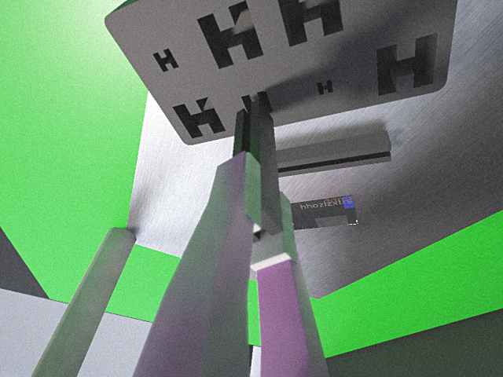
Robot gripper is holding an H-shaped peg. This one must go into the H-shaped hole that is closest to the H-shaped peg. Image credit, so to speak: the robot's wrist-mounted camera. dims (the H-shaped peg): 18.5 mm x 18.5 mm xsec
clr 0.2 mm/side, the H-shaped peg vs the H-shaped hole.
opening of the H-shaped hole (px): (257, 104)
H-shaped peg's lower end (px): (255, 115)
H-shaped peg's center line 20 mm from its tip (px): (255, 130)
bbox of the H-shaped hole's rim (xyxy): [241, 90, 272, 117]
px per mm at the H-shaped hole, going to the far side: 1.2
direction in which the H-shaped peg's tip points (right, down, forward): [0.01, -0.68, 0.73]
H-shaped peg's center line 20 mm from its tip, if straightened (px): (251, 133)
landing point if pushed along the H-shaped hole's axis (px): (257, 104)
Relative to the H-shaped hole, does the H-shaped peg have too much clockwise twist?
No.
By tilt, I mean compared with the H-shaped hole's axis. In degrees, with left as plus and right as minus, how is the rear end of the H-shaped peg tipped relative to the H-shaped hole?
-5.6°
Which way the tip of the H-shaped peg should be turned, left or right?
It should be turned to the right.
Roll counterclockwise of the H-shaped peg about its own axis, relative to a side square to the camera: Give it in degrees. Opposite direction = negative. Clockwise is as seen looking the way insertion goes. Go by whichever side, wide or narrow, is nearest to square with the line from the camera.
34.0
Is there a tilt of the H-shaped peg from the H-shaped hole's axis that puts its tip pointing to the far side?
yes
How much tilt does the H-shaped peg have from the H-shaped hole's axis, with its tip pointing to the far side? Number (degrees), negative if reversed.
7.5
